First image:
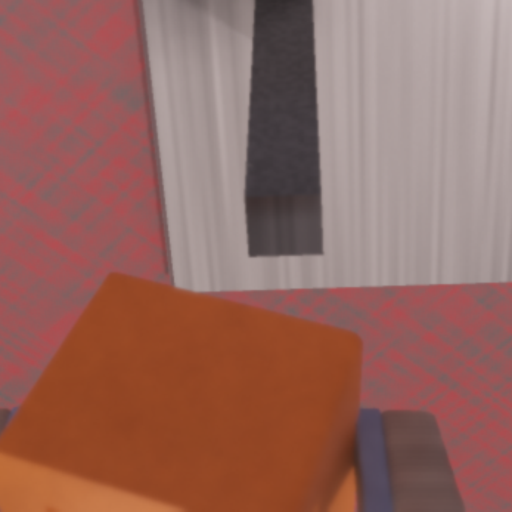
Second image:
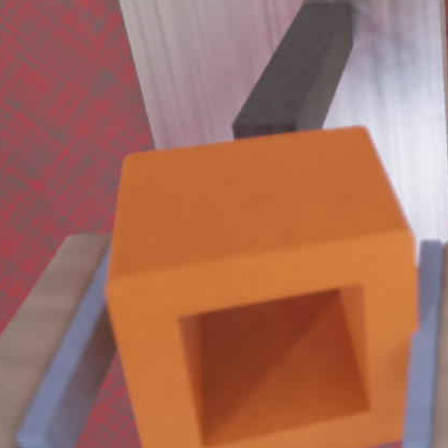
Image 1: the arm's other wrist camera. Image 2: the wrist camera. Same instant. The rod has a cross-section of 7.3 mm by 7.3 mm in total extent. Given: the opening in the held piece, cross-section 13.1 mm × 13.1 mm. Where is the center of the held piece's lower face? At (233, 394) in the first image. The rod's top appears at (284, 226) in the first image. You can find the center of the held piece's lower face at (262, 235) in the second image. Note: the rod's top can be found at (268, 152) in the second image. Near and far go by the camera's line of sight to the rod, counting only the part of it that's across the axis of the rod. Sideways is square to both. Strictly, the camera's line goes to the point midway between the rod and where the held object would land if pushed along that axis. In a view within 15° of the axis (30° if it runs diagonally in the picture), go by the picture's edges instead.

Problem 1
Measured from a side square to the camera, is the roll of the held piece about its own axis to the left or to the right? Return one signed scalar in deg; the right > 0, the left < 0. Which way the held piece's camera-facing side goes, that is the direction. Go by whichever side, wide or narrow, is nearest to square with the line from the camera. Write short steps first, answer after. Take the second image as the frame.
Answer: Across its leading end, its midline runs from (142, 255) to (373, 218)
Square to the camera, that would run from (142, 257) to (373, 216)
So it's rolled about 1° to the right
Answer: 1
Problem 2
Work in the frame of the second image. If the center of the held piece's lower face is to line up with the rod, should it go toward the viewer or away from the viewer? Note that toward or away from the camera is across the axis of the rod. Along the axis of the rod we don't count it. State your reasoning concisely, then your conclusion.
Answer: The second image: leading end at (262, 235), rod at (268, 152)
The first image: leading end at (233, 394), rod at (284, 226)
Let g be the gap along the axis, d the offset away from the second image's camera, and s the offset to the right in the second image
s ≈ 2.9 mm
In the second image it looks 7.4 mm out along the axis: 0.55 g + 0.83 d - 0.02 s = 7.4
In the first image it looks 13.4 mm out along the axis: 0.64 g - 0.69 d - 0.33 s = 13.4
Solving: g = 18.7 mm, d = -3.4 mm
Answer: away
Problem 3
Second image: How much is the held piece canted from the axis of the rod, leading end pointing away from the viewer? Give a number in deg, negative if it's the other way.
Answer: 9
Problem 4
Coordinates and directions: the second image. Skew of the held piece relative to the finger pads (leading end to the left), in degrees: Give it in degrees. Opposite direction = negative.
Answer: 18
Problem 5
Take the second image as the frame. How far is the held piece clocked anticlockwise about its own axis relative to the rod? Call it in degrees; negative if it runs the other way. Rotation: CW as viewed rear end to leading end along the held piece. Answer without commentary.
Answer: -3
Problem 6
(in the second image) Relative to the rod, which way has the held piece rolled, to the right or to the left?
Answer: right
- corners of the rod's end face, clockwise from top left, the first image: (244, 197), (321, 194), (323, 254), (248, 257)
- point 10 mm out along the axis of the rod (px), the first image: (284, 301)
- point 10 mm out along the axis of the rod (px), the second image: (245, 200)
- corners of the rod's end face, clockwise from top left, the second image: (231, 125), (295, 123), (303, 178), (241, 179)
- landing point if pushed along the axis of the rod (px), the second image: (302, 139)
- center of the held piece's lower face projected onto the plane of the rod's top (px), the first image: (242, 241)
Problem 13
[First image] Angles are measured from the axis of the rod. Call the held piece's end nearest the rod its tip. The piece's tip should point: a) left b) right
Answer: a
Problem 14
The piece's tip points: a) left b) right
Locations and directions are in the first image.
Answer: b
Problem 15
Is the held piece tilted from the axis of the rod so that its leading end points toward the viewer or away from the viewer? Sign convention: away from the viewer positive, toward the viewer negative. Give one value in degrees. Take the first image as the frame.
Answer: -2
